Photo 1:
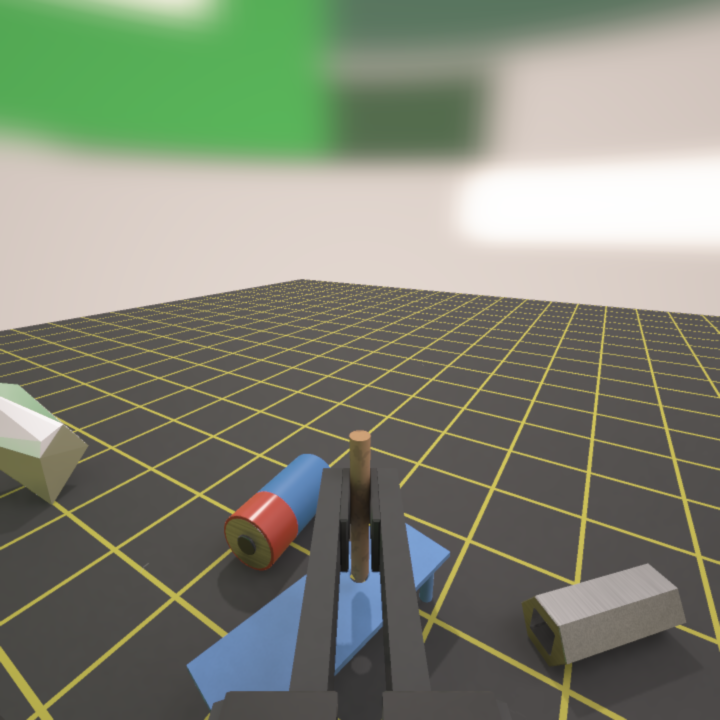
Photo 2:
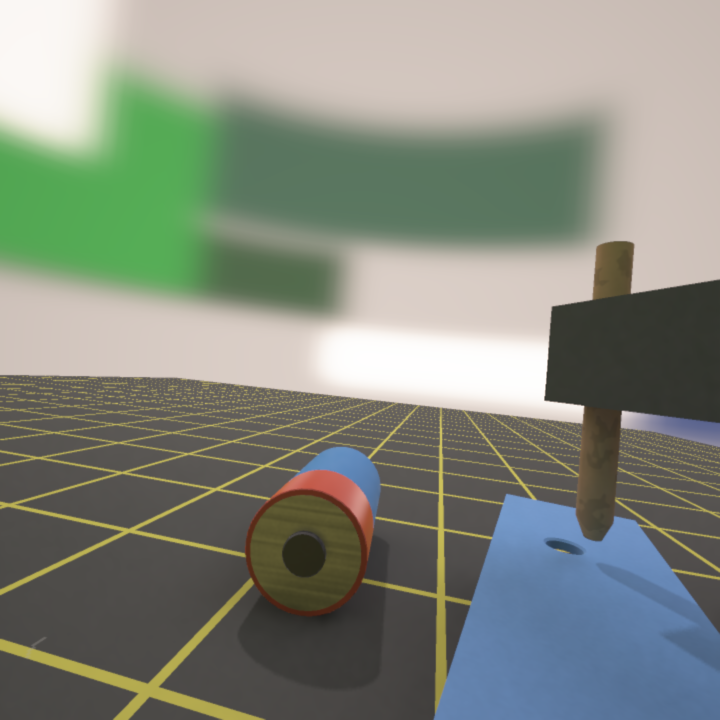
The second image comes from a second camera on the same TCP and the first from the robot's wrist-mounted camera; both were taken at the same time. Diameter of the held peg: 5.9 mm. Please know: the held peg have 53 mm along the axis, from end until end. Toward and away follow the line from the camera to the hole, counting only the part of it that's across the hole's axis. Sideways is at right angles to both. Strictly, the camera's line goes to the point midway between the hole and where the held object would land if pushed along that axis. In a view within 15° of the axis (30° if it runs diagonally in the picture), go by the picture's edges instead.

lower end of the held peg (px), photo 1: x=360, y=579
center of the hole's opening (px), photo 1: x=359, y=573
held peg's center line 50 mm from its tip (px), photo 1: x=360, y=445
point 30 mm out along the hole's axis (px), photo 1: x=359, y=501
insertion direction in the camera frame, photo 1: [0.00, 0.94, 0.33]
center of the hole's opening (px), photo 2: x=564, y=545
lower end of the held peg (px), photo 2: x=592, y=538
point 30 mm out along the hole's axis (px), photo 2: x=576, y=390
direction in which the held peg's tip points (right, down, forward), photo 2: [-0.10, 0.99, -0.04]
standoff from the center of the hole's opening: 3.7 mm
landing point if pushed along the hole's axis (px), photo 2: x=590, y=559
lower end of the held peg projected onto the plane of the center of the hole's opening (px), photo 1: x=360, y=587
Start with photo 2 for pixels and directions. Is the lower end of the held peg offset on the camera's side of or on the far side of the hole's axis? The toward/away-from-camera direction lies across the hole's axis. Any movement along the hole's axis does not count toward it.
camera's side
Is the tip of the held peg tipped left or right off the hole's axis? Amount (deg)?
0°
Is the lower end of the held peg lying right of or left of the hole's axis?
right
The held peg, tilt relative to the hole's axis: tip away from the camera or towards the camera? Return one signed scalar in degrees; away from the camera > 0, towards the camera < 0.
0
